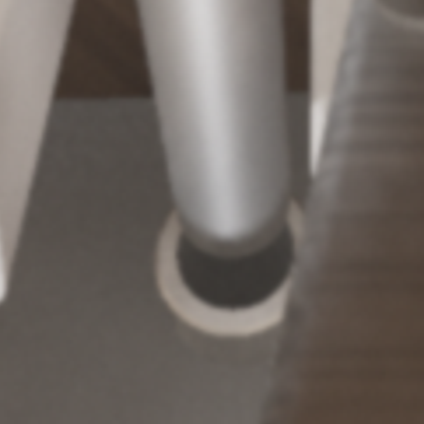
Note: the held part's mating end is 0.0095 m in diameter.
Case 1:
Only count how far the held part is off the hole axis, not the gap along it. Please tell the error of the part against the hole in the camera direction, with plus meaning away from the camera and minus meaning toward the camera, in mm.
+3.4 mm

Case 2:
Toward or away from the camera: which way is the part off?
Away from the camera

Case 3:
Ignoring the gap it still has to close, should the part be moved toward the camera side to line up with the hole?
Yes

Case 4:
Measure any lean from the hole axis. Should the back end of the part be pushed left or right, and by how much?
Left, 3°

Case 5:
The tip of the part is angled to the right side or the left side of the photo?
It is angled to the left side.
